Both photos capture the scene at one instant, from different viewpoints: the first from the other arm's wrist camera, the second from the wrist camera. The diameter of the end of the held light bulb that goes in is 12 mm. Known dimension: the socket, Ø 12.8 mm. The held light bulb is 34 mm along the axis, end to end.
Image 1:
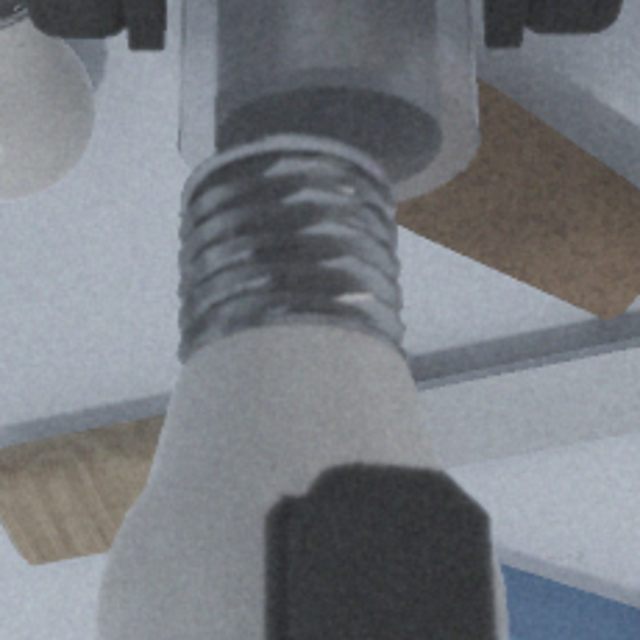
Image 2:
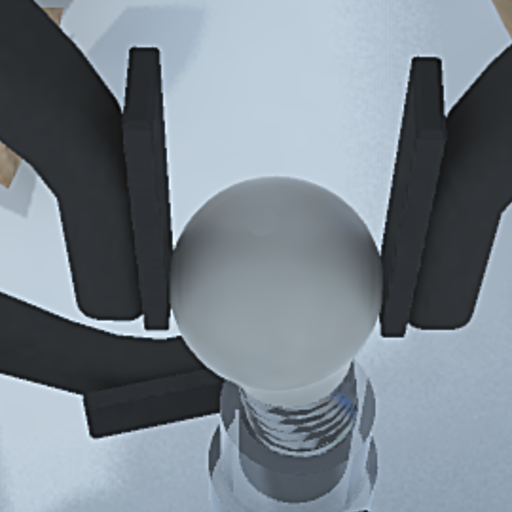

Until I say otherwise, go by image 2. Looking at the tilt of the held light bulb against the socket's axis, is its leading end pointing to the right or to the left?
Right
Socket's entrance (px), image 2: (298, 403)
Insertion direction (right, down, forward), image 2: [-0.04, 0.52, 0.85]
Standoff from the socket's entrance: 3.1 mm
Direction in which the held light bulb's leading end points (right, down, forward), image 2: [0.10, 0.51, 0.85]
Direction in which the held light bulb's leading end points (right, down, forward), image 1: [-0.04, -0.77, 0.64]
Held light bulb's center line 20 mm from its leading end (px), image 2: (281, 310)
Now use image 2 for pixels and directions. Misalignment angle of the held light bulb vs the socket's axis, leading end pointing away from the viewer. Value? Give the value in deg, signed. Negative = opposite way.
+1.1
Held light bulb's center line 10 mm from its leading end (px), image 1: (292, 351)
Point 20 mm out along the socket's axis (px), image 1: (334, 492)
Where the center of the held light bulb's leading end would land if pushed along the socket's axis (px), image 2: (302, 422)
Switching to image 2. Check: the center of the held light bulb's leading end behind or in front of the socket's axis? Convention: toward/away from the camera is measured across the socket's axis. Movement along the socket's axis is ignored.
In front
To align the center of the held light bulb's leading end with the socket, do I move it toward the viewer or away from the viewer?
Away
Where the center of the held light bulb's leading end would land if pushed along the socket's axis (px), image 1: (286, 142)
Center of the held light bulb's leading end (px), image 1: (286, 193)
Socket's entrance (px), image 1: (328, 143)
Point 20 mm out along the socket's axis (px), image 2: (306, 305)
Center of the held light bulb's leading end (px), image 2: (303, 409)
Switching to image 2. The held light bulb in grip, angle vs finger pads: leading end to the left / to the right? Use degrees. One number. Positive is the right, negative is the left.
+8.2
